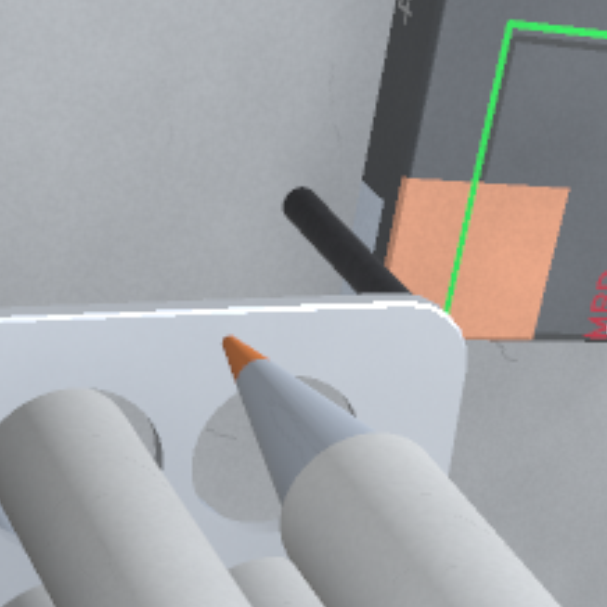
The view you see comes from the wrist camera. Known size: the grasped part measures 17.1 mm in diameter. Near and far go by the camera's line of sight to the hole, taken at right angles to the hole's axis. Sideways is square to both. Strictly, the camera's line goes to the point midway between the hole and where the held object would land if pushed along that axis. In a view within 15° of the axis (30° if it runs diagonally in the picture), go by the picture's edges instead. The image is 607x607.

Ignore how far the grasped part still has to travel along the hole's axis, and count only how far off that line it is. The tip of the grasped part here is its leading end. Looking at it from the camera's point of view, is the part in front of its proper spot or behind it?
front

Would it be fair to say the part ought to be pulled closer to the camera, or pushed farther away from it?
pushed
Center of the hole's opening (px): x=277, y=456
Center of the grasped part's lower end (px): x=229, y=342
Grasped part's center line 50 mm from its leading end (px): x=413, y=575
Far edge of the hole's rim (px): x=321, y=512
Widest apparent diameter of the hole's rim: 179 px
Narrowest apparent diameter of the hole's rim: 146 px
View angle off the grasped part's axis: 33°
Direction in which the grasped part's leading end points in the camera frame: [-0.48, -0.56, 0.68]
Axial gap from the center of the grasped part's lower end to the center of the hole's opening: 1.8 mm
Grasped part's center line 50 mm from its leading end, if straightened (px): x=413, y=577
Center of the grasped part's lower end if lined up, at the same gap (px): x=283, y=463
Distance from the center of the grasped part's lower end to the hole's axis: 18.2 mm
